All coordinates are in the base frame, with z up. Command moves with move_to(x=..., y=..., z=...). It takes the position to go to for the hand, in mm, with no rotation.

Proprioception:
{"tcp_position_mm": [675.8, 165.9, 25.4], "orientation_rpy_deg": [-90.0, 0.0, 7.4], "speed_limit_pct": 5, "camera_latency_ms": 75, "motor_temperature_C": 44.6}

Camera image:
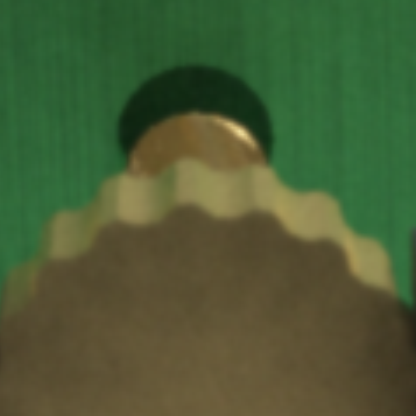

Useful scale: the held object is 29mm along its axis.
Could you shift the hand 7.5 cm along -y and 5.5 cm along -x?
move_to(x=620.8, y=90.9, z=25.4)
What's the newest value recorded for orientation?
[-90.0, 0.0, 7.4]
